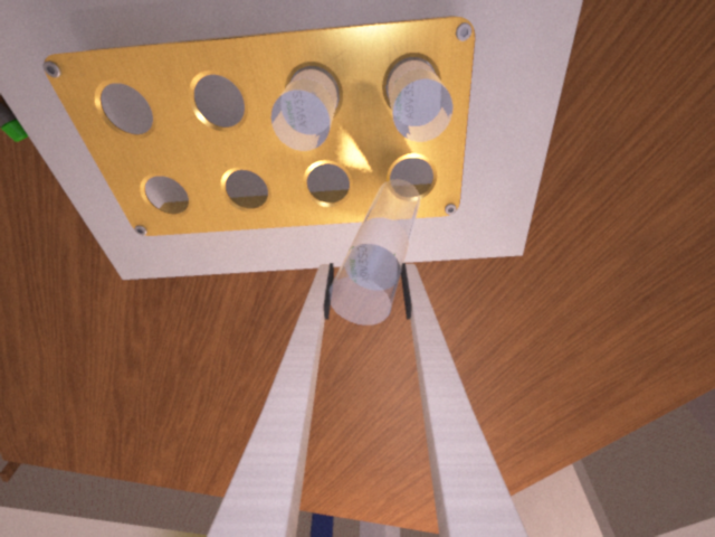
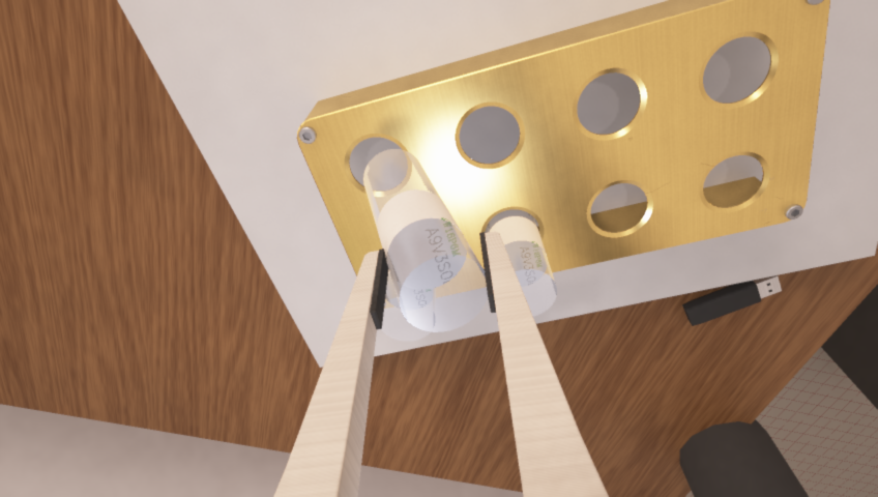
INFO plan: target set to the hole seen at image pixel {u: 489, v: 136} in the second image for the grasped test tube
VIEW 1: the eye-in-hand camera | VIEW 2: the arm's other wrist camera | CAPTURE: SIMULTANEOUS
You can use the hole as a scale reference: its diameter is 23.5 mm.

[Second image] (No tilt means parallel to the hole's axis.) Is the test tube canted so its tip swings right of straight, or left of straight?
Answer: Left
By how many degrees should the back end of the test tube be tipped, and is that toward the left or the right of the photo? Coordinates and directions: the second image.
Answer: 13.7°, toward the left.
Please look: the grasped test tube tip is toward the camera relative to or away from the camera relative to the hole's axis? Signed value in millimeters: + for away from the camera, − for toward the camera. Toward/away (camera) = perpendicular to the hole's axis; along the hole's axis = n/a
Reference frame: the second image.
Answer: +8
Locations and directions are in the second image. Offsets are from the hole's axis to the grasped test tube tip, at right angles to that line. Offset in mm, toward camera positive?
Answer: -8 mm
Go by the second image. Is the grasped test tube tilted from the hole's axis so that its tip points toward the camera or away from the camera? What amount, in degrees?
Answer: 2.4° away
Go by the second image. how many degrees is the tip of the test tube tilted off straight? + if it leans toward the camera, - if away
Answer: -2.4°
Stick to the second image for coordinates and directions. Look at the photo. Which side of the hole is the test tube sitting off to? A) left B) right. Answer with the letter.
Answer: A
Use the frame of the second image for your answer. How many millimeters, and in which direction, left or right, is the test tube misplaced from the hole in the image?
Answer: 36 mm, left
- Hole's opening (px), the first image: (328, 184)
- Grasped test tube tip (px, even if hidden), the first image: (398, 199)
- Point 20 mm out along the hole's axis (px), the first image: (324, 202)
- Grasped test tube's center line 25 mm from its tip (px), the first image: (388, 224)
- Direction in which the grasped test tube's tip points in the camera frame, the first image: [0.24, -0.60, 0.76]
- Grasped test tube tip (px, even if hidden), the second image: (393, 177)
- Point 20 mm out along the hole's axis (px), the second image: (494, 156)
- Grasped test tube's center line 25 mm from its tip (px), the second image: (405, 205)
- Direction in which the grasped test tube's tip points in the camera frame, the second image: [-0.23, -0.48, 0.85]
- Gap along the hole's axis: 19 mm
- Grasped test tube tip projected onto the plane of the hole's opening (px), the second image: (397, 157)
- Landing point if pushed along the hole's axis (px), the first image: (396, 182)
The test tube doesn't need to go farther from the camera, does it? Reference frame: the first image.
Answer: Yes, it does.
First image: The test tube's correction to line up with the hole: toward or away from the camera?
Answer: Away
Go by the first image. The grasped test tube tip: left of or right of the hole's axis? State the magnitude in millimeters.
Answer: 37 mm right
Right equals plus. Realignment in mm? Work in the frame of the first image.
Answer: -37 mm
